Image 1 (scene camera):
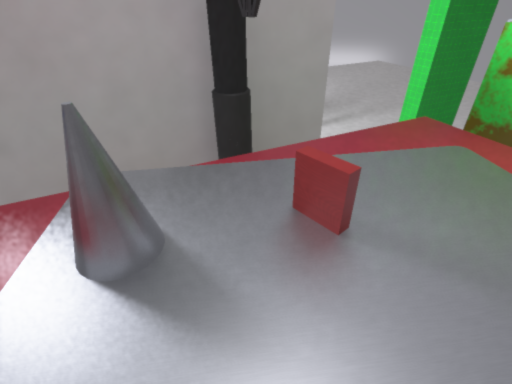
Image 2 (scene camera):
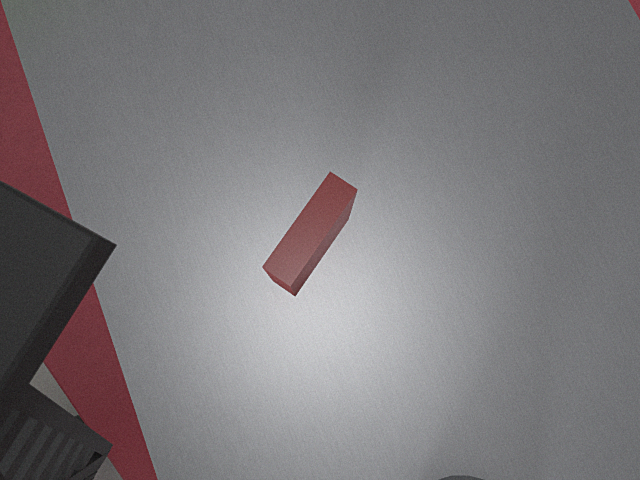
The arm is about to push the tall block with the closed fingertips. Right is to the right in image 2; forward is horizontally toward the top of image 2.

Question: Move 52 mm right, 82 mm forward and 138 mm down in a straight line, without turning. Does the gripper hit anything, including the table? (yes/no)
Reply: yes
